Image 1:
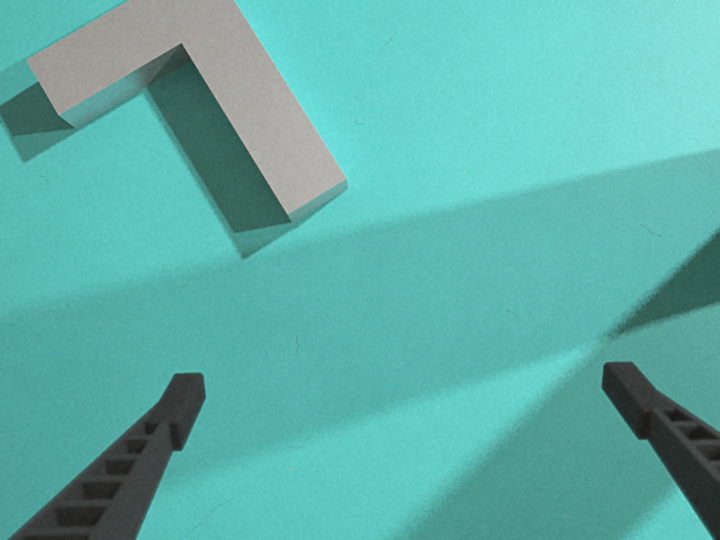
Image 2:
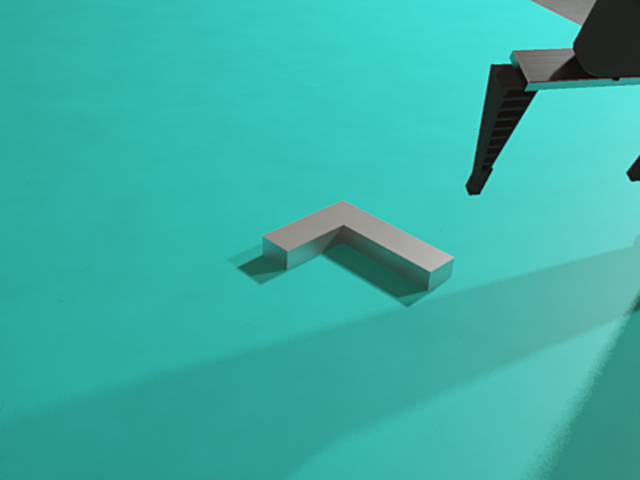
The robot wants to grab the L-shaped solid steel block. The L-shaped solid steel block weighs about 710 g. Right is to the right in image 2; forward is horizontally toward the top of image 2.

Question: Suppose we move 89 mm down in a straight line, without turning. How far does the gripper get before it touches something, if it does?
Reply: All the way
